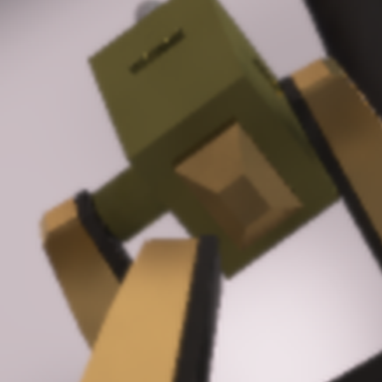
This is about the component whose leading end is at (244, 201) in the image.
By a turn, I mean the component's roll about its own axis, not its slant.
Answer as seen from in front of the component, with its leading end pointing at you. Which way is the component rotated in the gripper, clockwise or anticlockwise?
Anticlockwise
